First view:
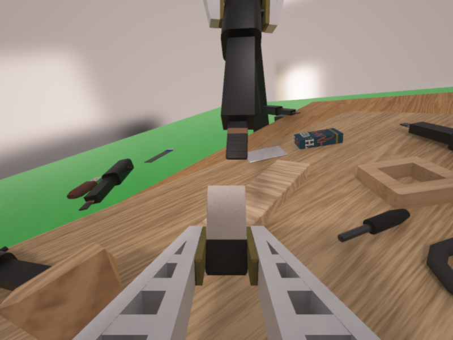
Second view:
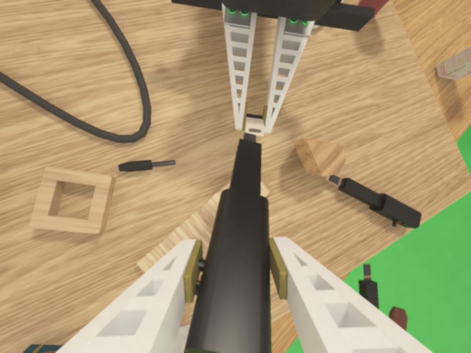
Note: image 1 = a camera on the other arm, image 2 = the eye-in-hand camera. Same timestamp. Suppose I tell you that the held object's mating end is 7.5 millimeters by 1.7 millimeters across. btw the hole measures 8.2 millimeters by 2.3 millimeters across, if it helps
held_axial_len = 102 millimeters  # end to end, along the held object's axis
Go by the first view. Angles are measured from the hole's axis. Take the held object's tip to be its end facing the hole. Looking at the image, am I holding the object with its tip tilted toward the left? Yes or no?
Yes
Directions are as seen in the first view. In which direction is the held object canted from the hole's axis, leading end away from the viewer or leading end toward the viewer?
Toward
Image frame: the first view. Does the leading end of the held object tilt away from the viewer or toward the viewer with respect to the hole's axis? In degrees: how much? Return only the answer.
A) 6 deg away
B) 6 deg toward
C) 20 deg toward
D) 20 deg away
B
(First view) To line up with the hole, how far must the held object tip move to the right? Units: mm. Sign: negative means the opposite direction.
-3.4
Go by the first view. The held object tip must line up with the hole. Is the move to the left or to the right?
Left
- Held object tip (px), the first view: [236, 158]
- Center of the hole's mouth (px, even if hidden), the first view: [226, 187]
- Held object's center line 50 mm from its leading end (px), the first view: [240, 57]
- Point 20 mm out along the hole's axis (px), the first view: [226, 133]
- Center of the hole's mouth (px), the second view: [254, 130]
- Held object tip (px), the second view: [250, 134]
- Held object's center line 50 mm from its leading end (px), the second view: [243, 193]
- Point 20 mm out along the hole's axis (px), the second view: [256, 144]
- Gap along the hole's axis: 9.8 mm
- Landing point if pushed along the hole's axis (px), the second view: [249, 128]
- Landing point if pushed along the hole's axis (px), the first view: [236, 187]
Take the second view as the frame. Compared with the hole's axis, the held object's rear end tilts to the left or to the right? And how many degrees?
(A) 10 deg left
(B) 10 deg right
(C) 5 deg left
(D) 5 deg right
C
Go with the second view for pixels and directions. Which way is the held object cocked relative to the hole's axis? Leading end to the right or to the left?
Right
